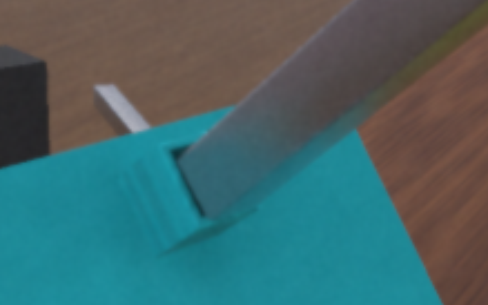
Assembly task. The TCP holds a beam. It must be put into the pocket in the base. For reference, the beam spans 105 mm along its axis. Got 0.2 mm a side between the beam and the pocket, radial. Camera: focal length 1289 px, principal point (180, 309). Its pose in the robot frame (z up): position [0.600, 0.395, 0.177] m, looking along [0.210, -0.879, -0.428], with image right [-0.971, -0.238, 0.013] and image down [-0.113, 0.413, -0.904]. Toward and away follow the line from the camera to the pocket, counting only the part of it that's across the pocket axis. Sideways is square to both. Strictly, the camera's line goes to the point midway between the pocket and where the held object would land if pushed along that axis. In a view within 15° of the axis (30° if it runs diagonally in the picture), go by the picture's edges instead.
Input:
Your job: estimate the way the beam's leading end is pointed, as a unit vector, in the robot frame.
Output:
[0.63, -0.38, -0.68]
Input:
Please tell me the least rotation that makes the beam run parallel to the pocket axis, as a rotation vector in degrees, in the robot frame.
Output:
[-2, -3, -1]
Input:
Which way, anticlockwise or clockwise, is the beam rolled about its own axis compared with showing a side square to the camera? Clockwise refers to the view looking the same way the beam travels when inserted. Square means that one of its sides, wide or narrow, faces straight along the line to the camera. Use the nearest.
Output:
Clockwise
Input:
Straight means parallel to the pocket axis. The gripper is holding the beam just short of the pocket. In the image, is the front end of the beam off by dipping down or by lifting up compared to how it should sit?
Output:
down
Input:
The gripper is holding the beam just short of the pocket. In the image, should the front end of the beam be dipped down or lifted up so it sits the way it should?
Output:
up
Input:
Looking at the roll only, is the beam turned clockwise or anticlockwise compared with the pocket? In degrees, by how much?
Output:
0 degrees
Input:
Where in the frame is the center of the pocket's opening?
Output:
(212, 175)
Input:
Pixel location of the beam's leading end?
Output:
(218, 182)
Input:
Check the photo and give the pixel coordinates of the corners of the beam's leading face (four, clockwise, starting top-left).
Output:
(175, 158), (226, 144), (259, 205), (209, 222)
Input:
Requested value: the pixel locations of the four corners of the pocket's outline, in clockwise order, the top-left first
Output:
(168, 150), (222, 134), (253, 200), (201, 218)
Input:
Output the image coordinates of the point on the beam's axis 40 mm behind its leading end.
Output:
(408, 22)
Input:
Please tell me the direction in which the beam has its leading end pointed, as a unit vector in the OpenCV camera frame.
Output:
[-0.53, 0.39, 0.76]
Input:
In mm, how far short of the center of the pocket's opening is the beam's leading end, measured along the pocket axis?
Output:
0.8 mm
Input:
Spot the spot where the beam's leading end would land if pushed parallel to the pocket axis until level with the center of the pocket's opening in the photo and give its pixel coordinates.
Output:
(214, 184)
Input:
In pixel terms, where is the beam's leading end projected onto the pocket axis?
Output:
(215, 173)
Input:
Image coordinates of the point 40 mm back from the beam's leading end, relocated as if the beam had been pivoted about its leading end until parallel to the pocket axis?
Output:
(415, 41)
